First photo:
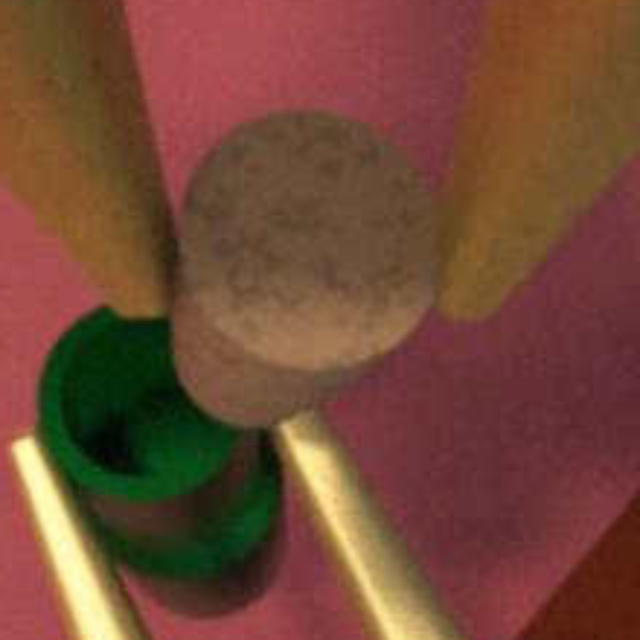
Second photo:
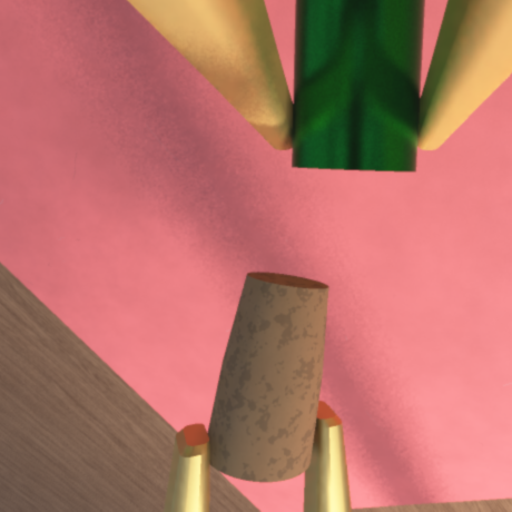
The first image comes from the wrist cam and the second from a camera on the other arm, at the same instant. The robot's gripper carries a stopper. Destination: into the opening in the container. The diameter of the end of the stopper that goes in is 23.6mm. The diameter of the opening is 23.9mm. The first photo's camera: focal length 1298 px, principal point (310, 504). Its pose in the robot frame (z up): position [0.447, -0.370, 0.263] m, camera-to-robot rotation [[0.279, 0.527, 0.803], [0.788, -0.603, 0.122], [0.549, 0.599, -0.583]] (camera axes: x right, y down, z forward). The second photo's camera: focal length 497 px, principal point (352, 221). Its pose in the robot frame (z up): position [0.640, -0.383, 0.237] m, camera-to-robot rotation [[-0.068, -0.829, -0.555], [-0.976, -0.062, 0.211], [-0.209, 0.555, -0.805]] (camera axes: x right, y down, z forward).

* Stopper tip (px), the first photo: (252, 351)
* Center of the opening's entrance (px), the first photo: (142, 397)
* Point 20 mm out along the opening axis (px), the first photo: (124, 355)
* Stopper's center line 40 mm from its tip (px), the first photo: (310, 243)
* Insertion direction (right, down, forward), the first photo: [-0.01, 0.19, 0.98]
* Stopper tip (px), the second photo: (288, 280)
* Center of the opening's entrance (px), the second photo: (354, 169)
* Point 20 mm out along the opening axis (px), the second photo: (351, 249)
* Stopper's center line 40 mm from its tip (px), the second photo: (259, 446)
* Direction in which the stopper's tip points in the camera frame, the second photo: [0.17, -0.99, 0.00]
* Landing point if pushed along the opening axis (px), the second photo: (290, 167)
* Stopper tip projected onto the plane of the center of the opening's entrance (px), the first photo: (259, 407)
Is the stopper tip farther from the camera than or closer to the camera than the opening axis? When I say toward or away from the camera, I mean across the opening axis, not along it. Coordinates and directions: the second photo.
Closer
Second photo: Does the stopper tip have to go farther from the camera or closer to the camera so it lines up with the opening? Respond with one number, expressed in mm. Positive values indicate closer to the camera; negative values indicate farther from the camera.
-7.7
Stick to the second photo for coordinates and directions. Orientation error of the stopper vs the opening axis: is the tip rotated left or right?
Right
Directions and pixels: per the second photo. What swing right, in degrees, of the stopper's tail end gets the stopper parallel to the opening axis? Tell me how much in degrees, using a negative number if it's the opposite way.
8
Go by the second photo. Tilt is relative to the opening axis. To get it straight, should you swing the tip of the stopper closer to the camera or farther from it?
closer
